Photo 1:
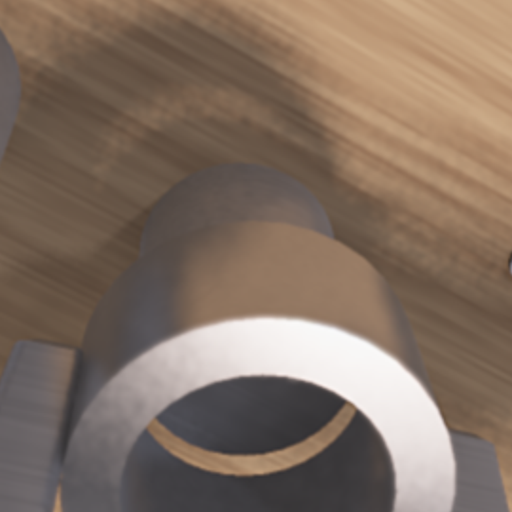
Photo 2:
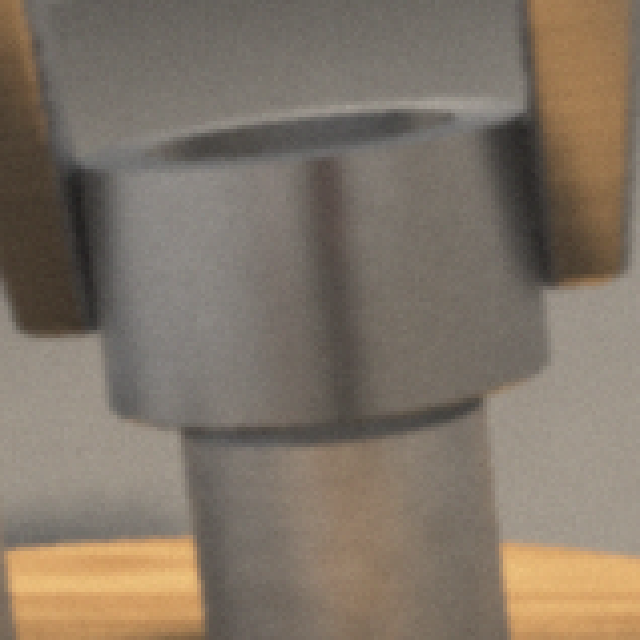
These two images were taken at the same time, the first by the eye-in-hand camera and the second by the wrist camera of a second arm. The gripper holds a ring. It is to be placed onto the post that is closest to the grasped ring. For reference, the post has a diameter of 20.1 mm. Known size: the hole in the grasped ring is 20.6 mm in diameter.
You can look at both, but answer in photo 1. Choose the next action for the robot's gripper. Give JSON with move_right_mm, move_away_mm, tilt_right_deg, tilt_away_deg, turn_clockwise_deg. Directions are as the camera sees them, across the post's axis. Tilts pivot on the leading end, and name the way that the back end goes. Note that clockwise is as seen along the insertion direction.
{"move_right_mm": 0.1, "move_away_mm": -0.2, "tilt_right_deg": 0, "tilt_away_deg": 0, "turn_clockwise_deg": 0}
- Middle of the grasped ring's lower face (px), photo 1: (248, 374)
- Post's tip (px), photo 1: (247, 358)
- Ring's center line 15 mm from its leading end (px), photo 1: (257, 481)
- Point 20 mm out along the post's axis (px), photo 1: (261, 502)
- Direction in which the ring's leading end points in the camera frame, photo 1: [-0.06, -0.34, 0.94]
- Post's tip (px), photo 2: (330, 412)
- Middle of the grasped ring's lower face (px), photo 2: (327, 381)
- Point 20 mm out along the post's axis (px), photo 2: (296, 115)
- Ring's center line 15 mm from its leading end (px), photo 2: (300, 158)
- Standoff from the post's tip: 2.1 mm
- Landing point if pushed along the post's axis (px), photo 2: (330, 412)
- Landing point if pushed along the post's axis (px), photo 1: (247, 361)
